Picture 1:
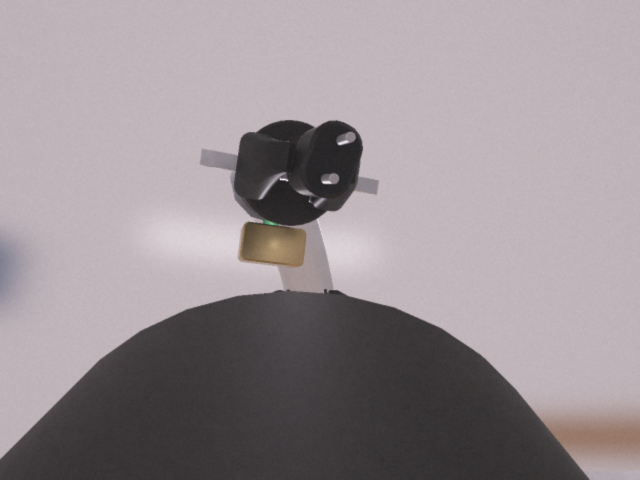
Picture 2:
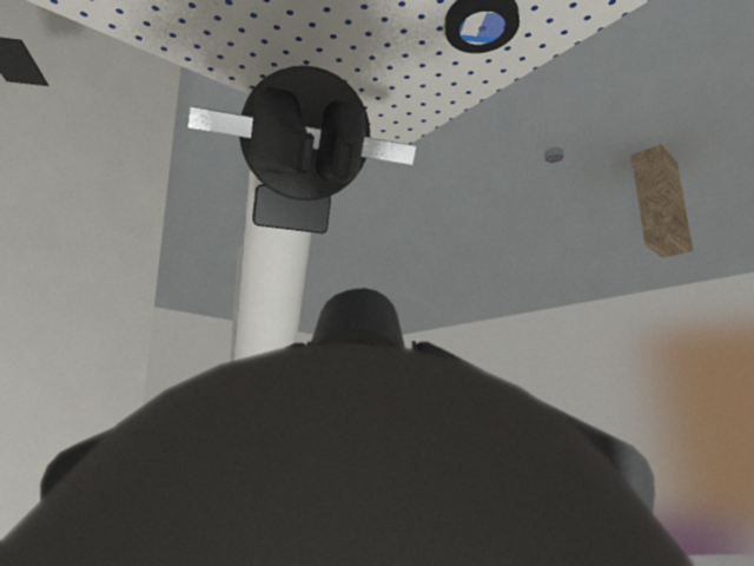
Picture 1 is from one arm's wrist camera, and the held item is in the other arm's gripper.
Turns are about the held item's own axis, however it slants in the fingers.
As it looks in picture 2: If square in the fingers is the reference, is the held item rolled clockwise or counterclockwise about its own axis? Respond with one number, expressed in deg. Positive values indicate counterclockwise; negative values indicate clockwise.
+13
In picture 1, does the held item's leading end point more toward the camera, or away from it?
Toward
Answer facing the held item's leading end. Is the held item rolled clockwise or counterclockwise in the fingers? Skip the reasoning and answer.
Clockwise
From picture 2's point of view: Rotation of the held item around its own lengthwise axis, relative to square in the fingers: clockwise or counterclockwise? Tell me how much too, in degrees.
13° counterclockwise
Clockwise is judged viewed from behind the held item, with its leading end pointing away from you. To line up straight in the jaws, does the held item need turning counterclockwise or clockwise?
Clockwise
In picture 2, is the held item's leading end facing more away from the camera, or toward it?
Away
